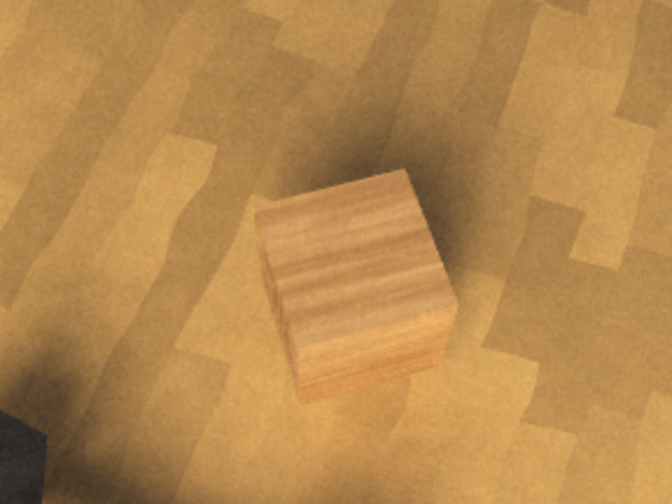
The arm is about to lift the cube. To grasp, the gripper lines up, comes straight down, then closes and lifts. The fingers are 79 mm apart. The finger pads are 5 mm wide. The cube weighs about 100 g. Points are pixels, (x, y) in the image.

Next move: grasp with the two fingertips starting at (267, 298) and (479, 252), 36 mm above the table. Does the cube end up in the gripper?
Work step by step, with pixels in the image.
Way in: clear.
The fingers overlap it by 20 mm from their tips.
Width at the pads: 55 mm
Once gripped, the pads press on it head-on.
Weight: about 100 g
Center of mass: (350, 290), 2 mm horizontally from the middle of where it's gripped
The pads can hold that.
Answer: Yes
